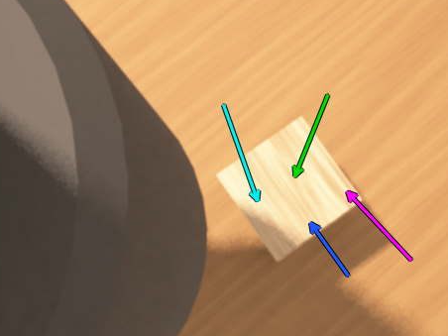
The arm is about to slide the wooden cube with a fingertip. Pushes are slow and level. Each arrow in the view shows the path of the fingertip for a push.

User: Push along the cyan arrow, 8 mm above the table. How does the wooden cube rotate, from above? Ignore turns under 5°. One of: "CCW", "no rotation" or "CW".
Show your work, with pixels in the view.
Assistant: The push goes from (223, 105) to (257, 199).
In the view, it goes mostly down.
The center of mass is at (288, 194).
The push's line passes left of the center of mass.
Pushing down, left of the center of mass, turns it counterclockwise.
Answer: CCW
